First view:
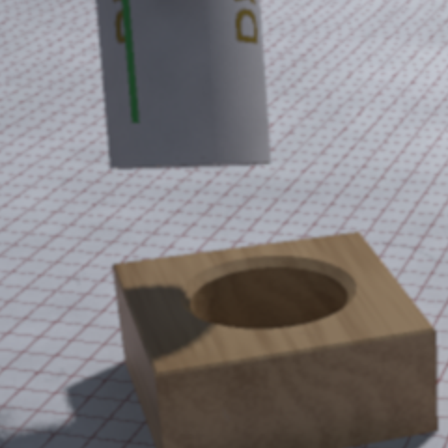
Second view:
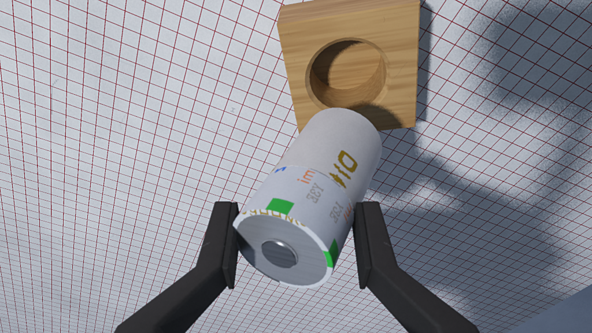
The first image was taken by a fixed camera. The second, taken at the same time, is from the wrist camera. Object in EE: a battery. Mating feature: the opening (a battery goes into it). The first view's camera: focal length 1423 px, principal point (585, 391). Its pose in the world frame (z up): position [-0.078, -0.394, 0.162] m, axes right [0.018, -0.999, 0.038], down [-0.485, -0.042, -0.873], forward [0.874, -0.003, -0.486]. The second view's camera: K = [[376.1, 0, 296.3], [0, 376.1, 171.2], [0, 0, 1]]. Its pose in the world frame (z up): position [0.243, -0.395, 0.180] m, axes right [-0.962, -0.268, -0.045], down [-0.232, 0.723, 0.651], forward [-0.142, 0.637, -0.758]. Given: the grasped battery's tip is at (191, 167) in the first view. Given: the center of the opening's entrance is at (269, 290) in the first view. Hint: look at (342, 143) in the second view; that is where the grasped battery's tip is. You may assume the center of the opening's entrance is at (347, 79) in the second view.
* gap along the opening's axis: 28.6 mm
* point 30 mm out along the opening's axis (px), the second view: (352, 116)
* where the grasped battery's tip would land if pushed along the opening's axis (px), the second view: (339, 107)

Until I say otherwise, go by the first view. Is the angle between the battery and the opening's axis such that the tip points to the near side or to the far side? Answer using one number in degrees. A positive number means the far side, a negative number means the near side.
-20

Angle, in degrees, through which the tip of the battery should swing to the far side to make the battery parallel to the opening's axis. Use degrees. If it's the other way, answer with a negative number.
20
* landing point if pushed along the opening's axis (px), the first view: (204, 290)
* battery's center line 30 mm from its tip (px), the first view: (180, 21)
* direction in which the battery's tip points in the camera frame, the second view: [0.39, -0.59, 0.71]

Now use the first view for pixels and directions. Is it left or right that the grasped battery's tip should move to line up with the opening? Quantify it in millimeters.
right, 14.0 mm

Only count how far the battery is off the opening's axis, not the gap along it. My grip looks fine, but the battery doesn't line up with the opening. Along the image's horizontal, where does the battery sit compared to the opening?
To the left of it.
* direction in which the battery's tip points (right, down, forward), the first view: [0.03, 0.99, 0.16]
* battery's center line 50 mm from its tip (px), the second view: (294, 226)
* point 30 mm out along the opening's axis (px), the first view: (259, 161)

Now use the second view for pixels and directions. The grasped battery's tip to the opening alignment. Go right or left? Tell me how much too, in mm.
right, 4.9 mm

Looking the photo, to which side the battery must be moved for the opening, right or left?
Right

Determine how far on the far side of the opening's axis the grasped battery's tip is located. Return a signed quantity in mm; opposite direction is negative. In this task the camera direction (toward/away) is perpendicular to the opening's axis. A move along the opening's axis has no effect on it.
13.3
